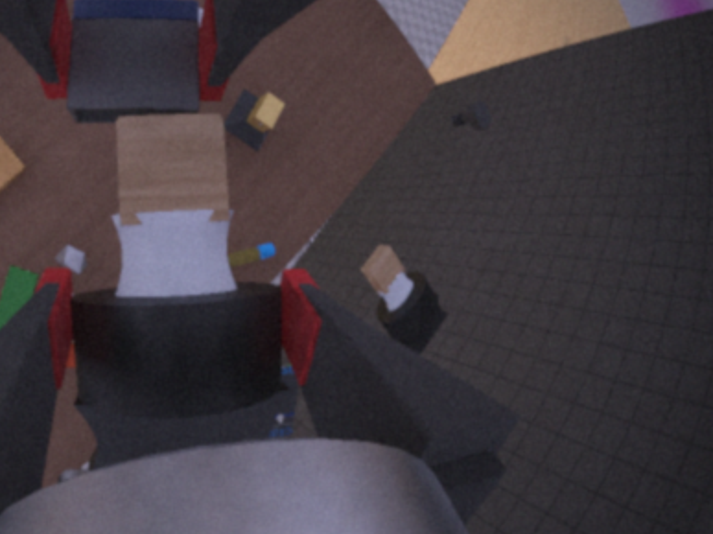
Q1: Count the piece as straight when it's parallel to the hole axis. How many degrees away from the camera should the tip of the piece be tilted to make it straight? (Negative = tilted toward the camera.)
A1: -2°
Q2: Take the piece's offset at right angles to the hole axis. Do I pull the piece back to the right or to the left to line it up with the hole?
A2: left
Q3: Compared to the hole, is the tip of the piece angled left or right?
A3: Left.
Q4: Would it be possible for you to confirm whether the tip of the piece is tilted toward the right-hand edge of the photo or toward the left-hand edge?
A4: It is tilted toward the left-hand edge.
